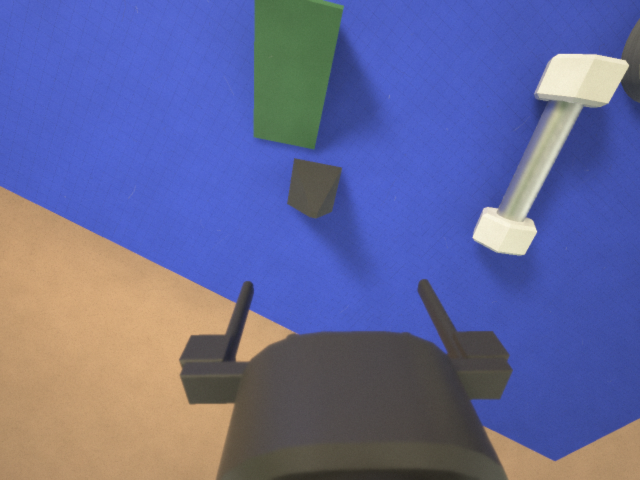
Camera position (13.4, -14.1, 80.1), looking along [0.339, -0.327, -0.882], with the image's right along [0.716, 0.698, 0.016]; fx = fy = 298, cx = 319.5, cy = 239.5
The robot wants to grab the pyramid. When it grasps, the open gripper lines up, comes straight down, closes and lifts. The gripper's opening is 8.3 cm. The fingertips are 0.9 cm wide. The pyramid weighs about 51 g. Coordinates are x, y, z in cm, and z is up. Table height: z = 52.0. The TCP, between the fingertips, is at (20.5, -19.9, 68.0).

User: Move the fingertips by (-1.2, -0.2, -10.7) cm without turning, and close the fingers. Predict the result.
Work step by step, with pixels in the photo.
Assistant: Open fingertips: (264, 200) and (366, 199)
Their height above the table: 5.3 cm
Way in: clear.
The fingers overlap it by 1.8 cm from their tips.
Width at the pads: 1.5 cm
Once gripped, the pads press on it about 20° from head-on.
Weight: about 51 g
Center of mass: (313, 192), 0.4 cm horizontally from the middle of where it's gripped
The pads can hold that.
Answer: It's held firmly, and lifts cleanly.
